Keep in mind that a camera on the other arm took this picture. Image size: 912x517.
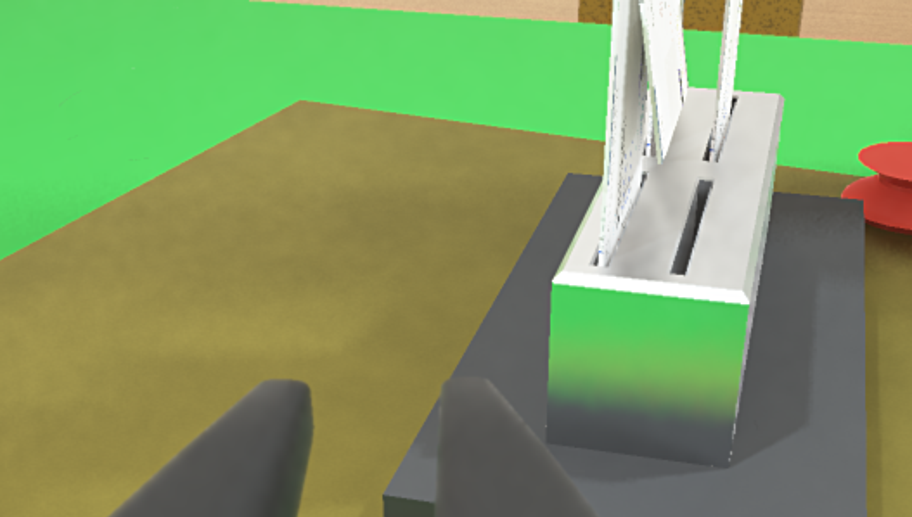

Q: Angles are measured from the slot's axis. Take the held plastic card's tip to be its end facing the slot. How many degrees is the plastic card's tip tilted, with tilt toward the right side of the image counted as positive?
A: 11°
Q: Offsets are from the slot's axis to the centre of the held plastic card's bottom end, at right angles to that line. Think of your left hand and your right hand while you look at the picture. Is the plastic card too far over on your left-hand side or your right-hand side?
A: It's too far over on the left-hand side.
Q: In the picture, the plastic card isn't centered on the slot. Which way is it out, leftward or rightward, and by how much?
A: Leftward, 5.9 mm
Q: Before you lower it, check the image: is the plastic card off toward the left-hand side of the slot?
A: Yes
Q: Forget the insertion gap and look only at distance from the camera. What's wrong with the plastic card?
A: Too far from the camera.
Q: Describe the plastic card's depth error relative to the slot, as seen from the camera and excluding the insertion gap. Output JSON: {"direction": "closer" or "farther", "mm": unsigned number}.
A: {"direction": "farther", "mm": 16.2}
